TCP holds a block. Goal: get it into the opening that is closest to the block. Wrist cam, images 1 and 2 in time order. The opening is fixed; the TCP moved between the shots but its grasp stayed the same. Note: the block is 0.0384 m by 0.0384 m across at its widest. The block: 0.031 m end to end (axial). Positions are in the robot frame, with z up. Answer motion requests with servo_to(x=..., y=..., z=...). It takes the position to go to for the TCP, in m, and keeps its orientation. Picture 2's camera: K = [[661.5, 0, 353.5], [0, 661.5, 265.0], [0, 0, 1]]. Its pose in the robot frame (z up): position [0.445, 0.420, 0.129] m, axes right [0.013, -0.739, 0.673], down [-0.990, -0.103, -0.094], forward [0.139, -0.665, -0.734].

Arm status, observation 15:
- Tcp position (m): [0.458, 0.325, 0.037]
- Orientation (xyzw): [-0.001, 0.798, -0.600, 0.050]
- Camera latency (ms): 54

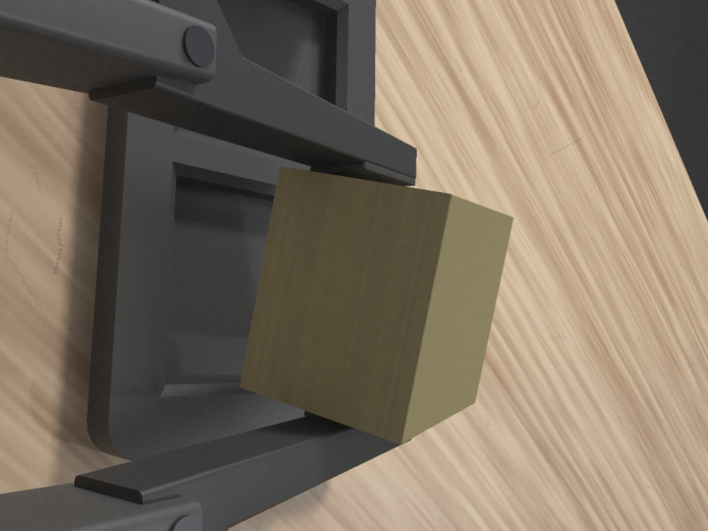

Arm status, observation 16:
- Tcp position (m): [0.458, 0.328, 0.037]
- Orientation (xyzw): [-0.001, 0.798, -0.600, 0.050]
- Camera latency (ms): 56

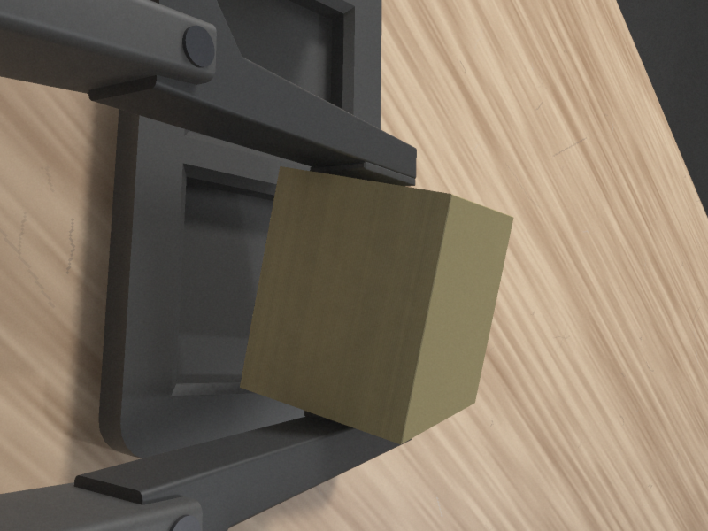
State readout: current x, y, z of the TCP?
[0.458, 0.328, 0.037]
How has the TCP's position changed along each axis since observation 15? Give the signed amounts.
[0.000, 0.003, 0.000]
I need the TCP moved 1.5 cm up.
servo_to(x=0.458, y=0.328, z=0.052)
